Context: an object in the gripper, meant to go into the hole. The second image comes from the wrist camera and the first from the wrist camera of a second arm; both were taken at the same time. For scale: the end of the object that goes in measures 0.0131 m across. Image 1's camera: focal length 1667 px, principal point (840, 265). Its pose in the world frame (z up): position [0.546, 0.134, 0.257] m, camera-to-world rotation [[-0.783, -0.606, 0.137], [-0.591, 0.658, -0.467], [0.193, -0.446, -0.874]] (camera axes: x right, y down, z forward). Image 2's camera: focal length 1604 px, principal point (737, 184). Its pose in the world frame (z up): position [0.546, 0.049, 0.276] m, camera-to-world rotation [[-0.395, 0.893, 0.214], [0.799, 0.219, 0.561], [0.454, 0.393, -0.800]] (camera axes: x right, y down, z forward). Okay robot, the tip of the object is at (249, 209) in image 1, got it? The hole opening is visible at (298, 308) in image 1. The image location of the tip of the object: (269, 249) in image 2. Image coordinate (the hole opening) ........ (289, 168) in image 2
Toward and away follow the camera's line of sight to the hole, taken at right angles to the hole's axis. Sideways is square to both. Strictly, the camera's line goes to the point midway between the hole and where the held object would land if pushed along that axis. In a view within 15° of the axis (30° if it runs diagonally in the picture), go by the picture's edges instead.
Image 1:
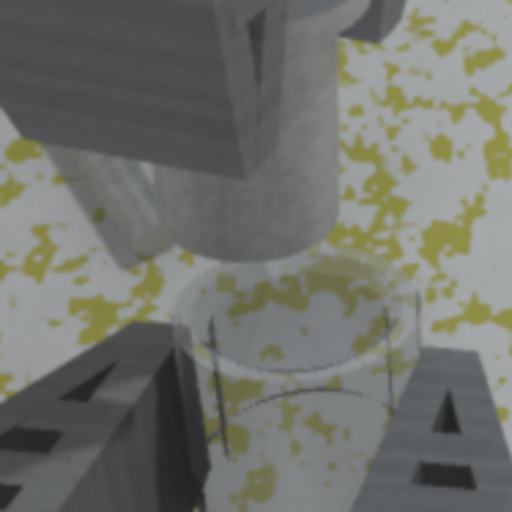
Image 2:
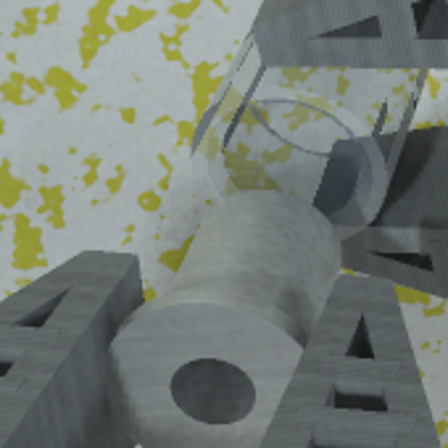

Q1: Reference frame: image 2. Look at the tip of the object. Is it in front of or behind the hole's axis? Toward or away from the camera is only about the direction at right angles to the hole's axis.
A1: behind
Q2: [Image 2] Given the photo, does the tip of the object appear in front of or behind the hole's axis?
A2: behind
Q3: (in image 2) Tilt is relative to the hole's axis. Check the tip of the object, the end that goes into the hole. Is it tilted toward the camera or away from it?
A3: Away from it
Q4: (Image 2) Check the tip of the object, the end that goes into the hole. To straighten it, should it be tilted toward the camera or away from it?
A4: Toward the camera
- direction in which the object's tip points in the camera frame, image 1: [-0.18, 0.78, 0.59]
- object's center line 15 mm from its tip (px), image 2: (231, 346)
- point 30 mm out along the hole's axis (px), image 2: (195, 380)
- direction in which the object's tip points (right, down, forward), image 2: [-0.03, -0.51, 0.86]
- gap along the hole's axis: 9 mm
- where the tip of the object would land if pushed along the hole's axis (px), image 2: (293, 195)
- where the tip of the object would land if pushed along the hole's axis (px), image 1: (259, 302)
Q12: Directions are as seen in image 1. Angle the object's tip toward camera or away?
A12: toward
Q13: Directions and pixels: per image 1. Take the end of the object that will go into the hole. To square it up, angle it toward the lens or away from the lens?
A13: Toward the lens
